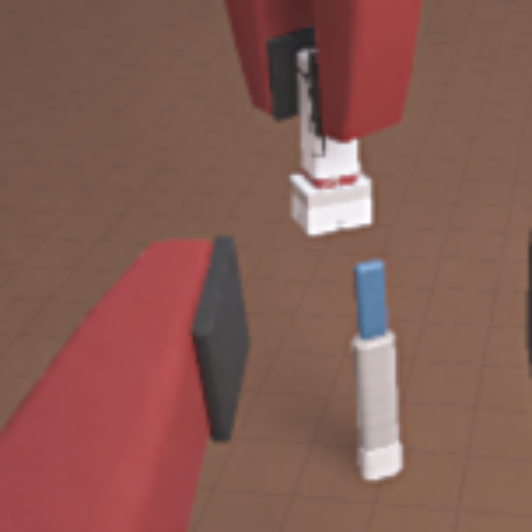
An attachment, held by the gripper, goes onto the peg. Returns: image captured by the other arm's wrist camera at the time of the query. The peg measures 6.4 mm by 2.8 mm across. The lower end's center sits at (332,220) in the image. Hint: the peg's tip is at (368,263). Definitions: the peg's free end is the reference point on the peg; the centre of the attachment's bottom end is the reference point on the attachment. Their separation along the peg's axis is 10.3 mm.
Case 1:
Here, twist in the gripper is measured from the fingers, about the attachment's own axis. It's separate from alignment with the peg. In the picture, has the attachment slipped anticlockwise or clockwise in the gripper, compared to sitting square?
clockwise
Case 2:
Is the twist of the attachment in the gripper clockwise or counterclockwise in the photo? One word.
clockwise
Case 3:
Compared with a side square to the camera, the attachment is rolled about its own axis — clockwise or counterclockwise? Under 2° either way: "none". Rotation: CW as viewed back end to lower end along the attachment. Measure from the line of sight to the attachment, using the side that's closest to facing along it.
Counterclockwise
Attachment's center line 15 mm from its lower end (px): (329,152)
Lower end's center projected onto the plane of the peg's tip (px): (335,263)
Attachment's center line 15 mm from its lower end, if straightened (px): (327,153)
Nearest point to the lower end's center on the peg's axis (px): (366,220)
